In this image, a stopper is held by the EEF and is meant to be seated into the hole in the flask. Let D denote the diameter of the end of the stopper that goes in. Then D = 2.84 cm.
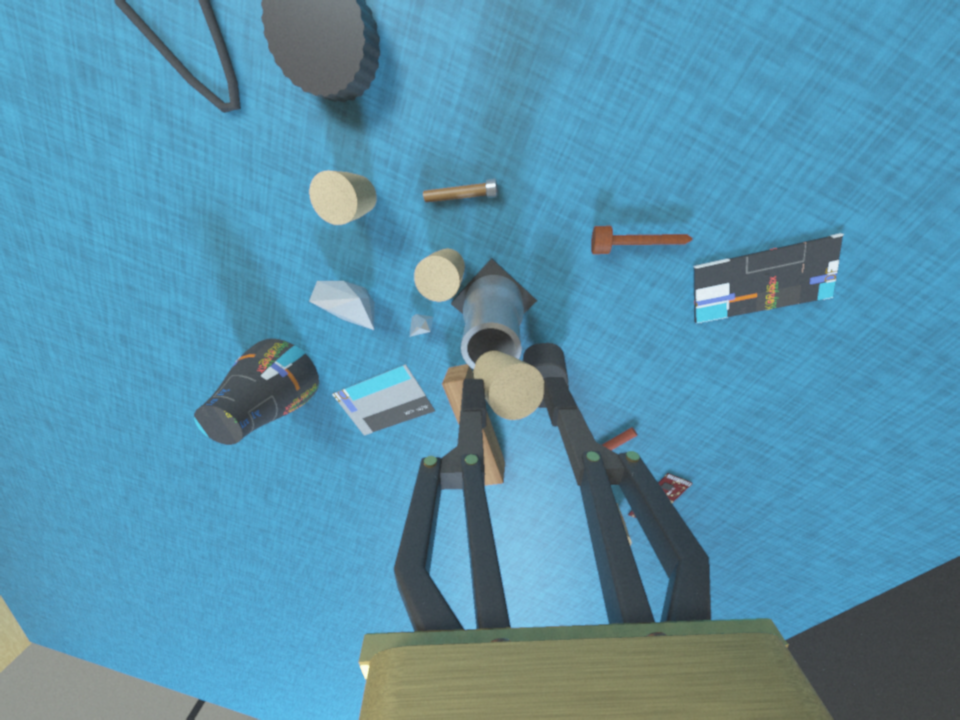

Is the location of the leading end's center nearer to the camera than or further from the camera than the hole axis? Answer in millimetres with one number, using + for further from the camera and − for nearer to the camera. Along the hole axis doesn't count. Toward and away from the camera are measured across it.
11.3
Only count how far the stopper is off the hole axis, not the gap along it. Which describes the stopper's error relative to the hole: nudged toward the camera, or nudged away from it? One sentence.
It's nudged away from the camera.
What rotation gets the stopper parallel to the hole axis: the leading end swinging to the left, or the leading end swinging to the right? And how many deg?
Right, 19.6°
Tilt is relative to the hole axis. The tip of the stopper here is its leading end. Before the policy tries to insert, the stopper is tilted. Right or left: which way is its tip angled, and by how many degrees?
Left, 19.6 degrees
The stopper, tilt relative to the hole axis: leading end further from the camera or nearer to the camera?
Further
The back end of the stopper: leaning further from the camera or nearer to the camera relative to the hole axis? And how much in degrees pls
Nearer, 17.8°
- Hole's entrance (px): [491, 349]
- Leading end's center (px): [492, 370]
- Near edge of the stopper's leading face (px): [491, 351]
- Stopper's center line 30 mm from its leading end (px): [511, 387]
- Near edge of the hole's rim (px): [492, 328]
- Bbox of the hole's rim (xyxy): [466, 328, 515, 369]
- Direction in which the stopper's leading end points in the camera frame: [-0.29, -0.26, 0.92]
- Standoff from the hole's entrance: 5.5 mm
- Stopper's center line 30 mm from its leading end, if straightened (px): [491, 402]
